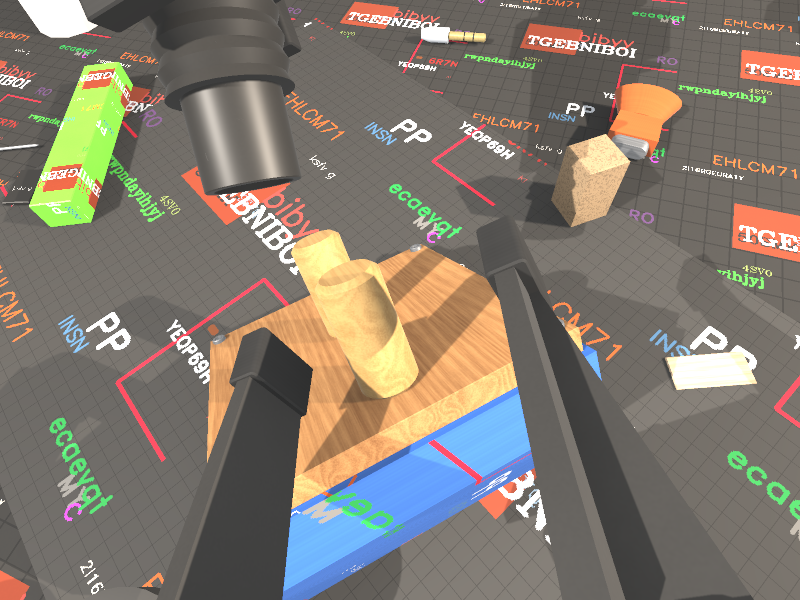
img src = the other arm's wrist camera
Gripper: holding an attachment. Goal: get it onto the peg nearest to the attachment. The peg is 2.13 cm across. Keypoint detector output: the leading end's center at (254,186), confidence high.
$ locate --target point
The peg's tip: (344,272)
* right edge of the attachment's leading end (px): (302,177)
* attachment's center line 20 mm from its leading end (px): (236,113)
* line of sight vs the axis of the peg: 71°
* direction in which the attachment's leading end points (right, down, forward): [0.19, 0.96, 0.21]
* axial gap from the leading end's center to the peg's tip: 32.9 mm
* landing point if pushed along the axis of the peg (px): (301,284)
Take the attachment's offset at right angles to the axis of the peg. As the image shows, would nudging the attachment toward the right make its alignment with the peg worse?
No
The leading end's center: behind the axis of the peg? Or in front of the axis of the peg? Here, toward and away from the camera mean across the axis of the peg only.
behind
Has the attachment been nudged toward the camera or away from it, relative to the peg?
Away from it
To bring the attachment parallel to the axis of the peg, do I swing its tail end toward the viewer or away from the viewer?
toward
